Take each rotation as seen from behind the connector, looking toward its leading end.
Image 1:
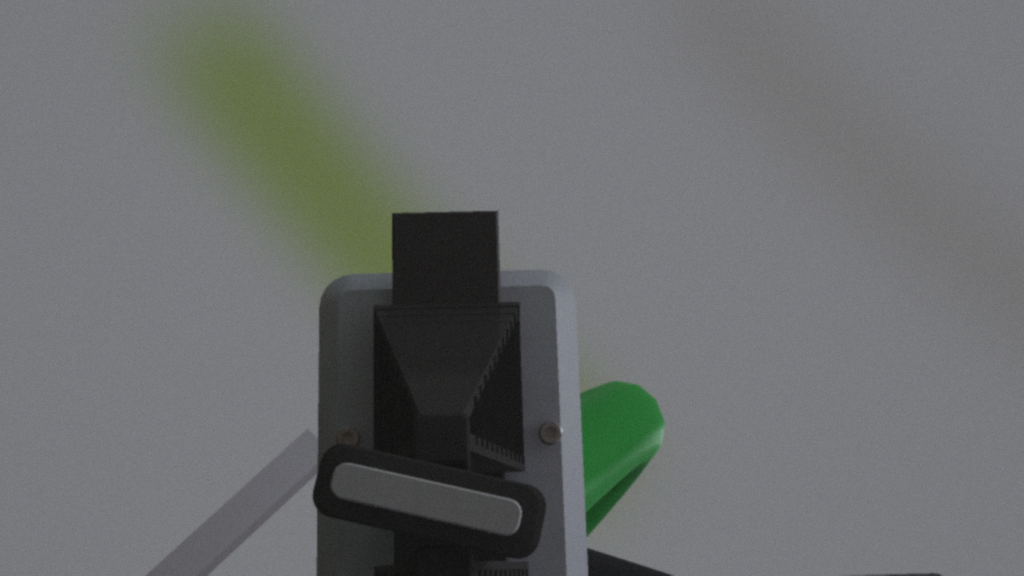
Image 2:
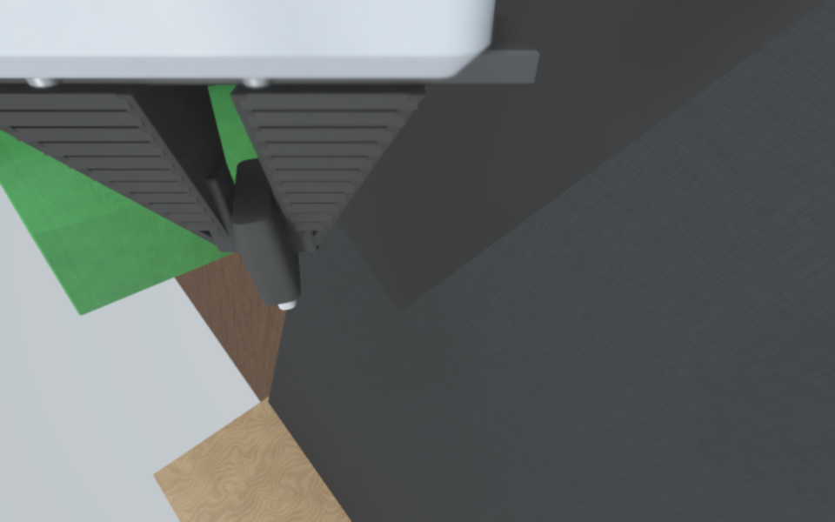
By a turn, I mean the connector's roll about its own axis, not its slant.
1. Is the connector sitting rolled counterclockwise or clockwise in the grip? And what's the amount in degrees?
14 degrees counterclockwise
